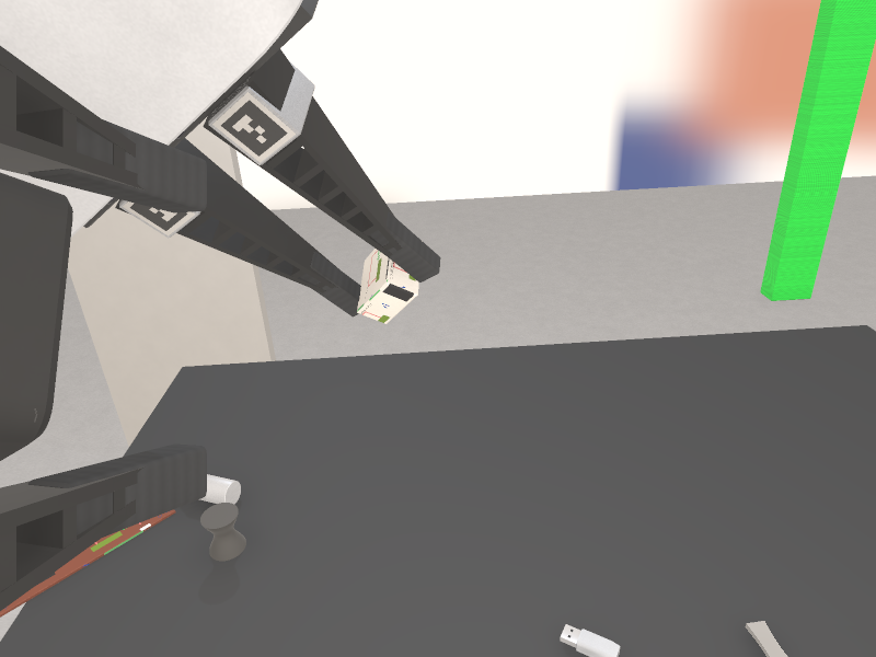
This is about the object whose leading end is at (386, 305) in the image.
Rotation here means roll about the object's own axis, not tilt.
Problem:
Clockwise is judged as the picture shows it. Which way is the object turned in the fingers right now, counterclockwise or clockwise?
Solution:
counterclockwise

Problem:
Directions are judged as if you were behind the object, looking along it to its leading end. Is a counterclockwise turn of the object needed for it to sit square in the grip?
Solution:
yes

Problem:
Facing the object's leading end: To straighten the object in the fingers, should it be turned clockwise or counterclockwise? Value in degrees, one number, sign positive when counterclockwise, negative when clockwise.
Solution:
-18
